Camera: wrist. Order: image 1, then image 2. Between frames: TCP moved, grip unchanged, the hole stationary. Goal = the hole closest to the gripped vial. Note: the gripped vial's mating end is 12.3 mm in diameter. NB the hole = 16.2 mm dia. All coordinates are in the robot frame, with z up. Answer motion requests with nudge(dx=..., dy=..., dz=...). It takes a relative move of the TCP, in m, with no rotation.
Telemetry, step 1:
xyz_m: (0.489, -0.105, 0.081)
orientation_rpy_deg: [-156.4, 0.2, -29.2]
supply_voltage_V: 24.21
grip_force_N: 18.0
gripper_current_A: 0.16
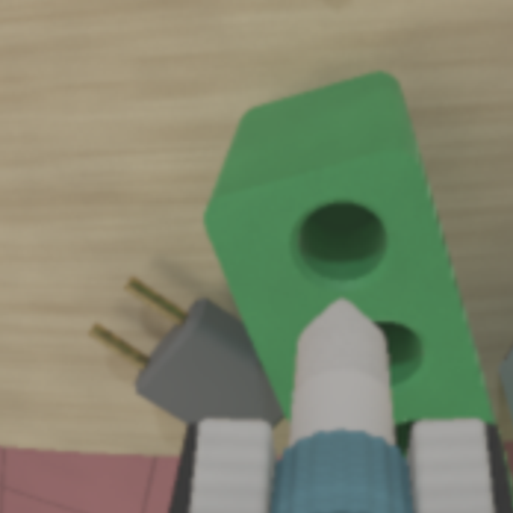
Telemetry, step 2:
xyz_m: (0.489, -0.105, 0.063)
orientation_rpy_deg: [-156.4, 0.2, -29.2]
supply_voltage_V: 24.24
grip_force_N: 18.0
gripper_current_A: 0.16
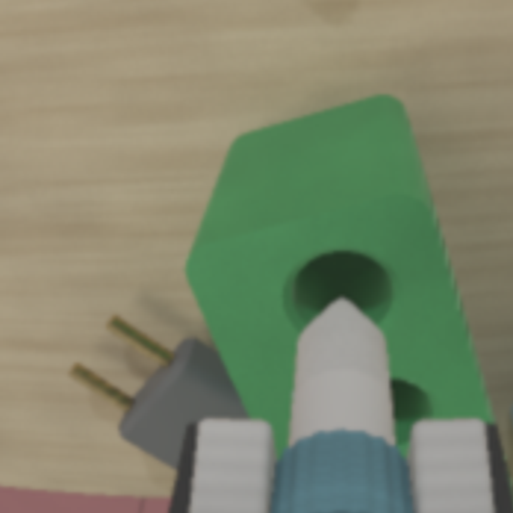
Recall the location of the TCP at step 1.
(0.489, -0.105, 0.081)

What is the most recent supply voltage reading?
24.24 V

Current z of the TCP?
0.063

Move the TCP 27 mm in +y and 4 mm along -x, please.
nudge(dx=-0.004, dy=0.027, dz=0.000)

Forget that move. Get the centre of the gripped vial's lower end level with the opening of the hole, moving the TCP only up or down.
nudge(dx=0.000, dy=0.000, dz=-0.005)
